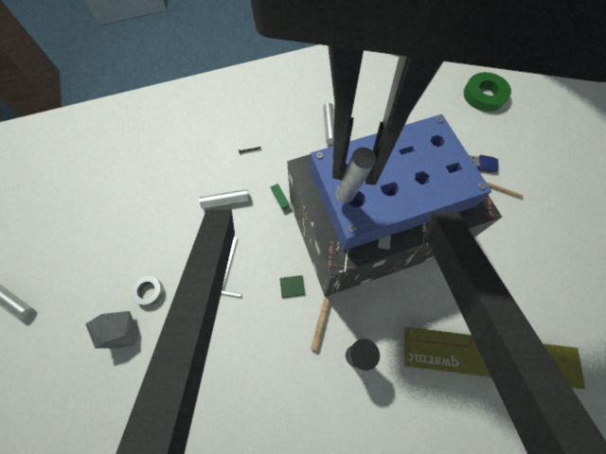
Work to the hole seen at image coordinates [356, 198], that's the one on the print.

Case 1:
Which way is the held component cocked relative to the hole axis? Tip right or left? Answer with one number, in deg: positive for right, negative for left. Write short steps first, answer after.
Tip at (344, 194)
30 mm back along its center line: (355, 174)
If it were straight, that would be at (350, 170)
The difference has a component of 5.7 px right
At about 1.7 px/mm, that's 5.7 / 1.7 = 3.4 mm
Its rear end leans asin(3.4 / 30) = 7° that way, so its tip points left
Answer: -7

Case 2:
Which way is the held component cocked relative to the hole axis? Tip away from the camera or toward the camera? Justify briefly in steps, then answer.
Tip at (344, 194)
30 mm back along its center line: (355, 174)
If it were straight, that would be at (350, 170)
The difference has a component of 2.6 px toward the camera
At about 1.45 px/mm, that's 2.6 / 1.45 = 1.8 mm
Its rear end leans asin(1.8 / 30) = 3° that way, so its tip points away from the camera
Answer: away

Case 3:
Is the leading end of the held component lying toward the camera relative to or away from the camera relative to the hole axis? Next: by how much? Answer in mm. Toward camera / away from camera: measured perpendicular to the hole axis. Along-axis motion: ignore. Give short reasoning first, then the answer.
Tip at (344, 194), hole at (356, 198)
Gap along the axis ≈ 11.1 mm
Pushed straight in, it lands at (343, 201)
Its miss has a component of 6.1 px toward the camera
Scale that way ≈ 1.25 px/mm
Offset = 6.1 / 1.25 = 4.9 mm
Answer: 4.9 mm toward

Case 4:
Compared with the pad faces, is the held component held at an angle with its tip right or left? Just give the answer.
left

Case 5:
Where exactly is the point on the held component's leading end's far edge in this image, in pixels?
(347, 185)

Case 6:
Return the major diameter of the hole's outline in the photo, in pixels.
19

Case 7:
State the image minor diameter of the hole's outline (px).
16

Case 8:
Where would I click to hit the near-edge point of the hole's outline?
(354, 206)

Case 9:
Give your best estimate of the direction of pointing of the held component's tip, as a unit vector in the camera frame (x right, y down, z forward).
[-0.08, 0.30, 0.95]

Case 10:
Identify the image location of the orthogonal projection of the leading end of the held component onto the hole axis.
(358, 191)
